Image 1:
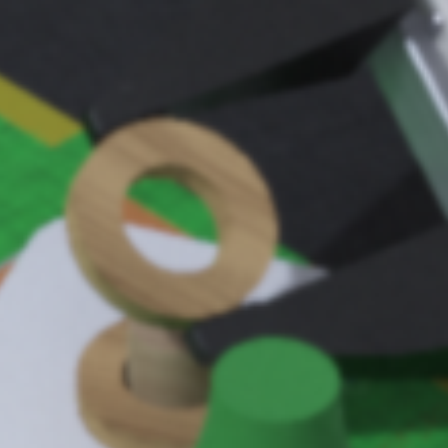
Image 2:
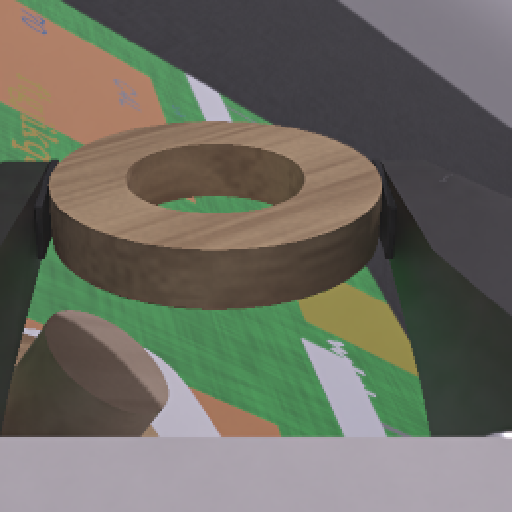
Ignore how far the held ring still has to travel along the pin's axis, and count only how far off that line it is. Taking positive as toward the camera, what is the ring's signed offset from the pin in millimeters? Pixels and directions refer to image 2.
-2 mm

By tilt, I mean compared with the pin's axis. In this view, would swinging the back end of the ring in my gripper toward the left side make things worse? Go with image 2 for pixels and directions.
Yes

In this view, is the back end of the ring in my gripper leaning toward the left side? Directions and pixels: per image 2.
Yes

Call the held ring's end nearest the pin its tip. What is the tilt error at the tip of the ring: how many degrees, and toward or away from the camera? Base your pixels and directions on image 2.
11° away from the camera

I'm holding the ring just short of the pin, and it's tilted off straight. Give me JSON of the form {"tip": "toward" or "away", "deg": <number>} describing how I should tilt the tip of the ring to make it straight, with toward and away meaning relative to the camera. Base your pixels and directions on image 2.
{"tip": "toward", "deg": 11}

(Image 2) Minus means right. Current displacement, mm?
-1 mm
